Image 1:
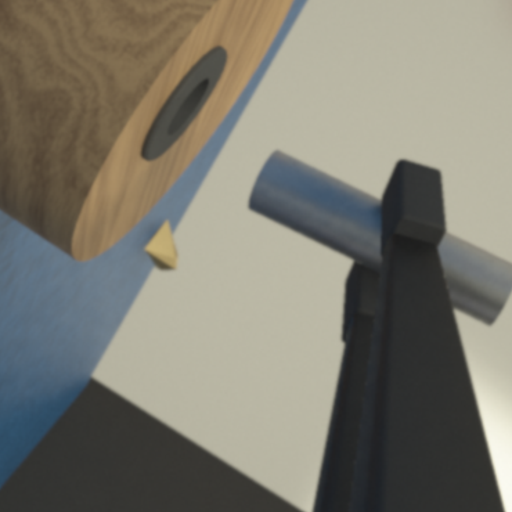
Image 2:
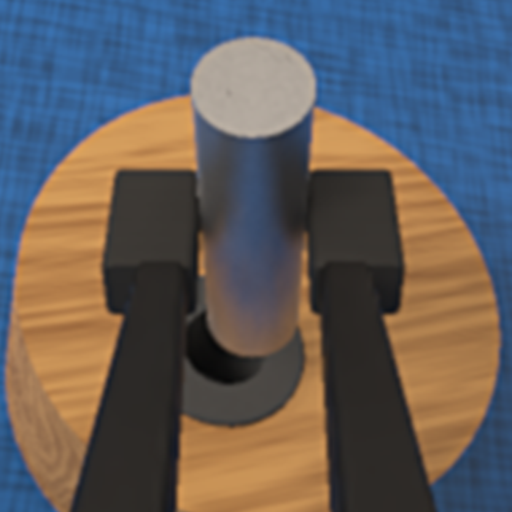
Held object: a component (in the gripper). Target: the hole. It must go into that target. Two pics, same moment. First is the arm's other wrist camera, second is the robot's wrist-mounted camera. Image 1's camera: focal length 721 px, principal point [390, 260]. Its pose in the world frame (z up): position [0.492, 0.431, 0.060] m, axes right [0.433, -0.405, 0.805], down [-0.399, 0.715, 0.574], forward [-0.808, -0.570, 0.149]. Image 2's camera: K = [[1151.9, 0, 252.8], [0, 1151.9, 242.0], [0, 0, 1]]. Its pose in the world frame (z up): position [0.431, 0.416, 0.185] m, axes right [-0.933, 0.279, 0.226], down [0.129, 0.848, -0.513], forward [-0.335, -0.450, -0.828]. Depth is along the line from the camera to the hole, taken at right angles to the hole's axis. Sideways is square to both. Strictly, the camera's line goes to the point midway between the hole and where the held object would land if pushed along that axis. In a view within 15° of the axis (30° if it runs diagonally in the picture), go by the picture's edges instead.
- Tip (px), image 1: [264, 179]
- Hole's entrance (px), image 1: [188, 107]
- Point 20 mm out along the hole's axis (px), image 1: [278, 171]
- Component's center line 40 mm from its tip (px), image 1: [461, 275]
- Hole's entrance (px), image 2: [225, 345]
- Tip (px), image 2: [253, 314]
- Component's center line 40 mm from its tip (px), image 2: [253, 138]
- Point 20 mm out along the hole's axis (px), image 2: [255, 280]
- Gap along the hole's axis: 18.9 mm
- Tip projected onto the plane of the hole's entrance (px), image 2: [224, 374]
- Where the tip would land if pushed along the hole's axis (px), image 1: [176, 117]
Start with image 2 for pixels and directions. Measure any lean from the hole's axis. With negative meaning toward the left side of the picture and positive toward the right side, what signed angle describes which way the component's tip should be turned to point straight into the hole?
-12°
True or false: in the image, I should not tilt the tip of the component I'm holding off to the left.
False
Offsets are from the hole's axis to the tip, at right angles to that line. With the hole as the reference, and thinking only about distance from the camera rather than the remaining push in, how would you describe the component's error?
Closer to the camera than the target
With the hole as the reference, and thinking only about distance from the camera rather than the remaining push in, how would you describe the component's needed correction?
Further from the camera
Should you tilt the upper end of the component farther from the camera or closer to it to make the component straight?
farther
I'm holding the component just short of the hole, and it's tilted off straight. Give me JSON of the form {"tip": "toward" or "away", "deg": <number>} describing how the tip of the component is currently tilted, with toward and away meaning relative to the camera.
{"tip": "away", "deg": 6}
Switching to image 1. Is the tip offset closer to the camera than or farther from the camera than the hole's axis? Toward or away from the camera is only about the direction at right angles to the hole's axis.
Closer
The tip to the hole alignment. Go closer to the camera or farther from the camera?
Farther
